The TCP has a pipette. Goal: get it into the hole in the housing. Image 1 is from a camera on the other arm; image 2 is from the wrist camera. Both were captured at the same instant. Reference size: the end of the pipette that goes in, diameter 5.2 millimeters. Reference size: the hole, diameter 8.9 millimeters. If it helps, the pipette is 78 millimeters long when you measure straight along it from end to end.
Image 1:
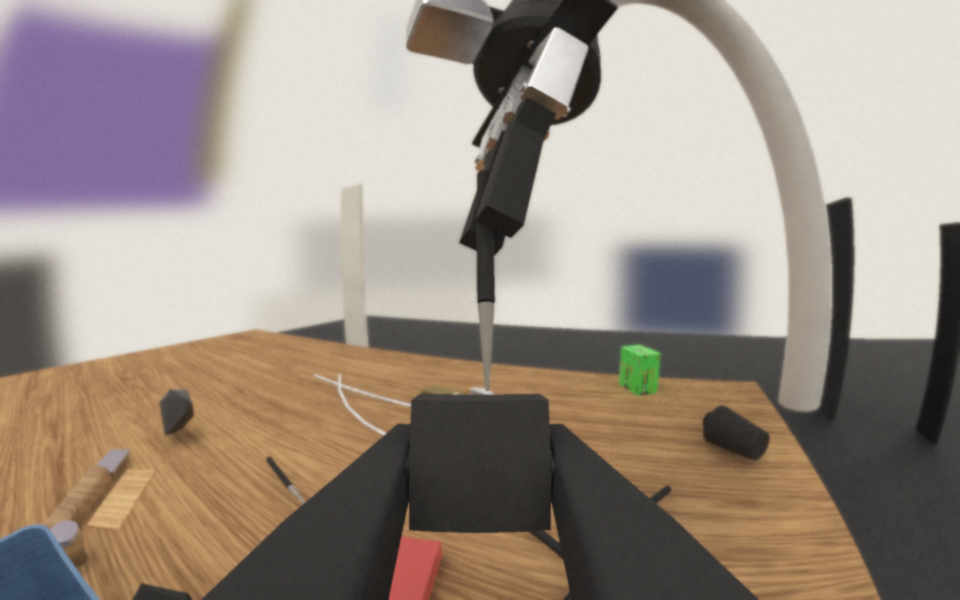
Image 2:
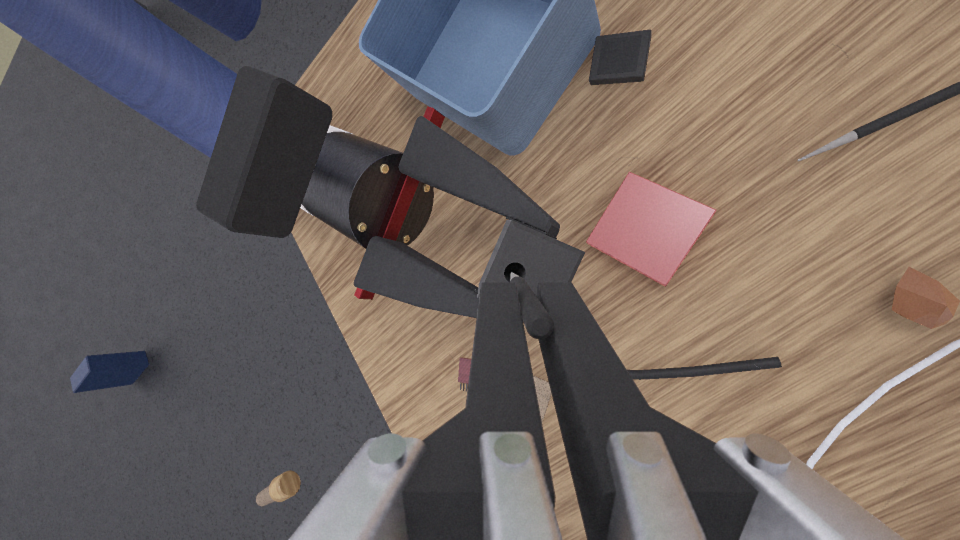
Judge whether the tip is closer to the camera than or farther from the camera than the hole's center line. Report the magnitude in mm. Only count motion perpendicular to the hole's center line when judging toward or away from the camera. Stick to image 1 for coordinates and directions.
Closer, 1.3 mm
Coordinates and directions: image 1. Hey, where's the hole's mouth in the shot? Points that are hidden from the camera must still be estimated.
(485, 398)
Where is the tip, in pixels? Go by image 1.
(487, 390)
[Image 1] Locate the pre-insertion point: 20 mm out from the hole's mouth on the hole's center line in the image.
(485, 331)
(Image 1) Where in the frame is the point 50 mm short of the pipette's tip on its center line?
(485, 236)
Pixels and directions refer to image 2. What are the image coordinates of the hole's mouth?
(514, 273)
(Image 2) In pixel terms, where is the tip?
(512, 273)
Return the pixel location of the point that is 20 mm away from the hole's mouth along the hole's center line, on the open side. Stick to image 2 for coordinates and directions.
(519, 281)
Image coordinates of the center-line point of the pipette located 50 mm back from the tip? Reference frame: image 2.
(525, 298)
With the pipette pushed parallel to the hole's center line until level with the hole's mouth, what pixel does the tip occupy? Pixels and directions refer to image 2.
(511, 272)
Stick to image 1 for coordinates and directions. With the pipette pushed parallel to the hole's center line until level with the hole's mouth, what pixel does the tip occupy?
(487, 397)
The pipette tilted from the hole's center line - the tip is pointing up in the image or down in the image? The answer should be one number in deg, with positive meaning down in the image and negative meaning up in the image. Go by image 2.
0.4
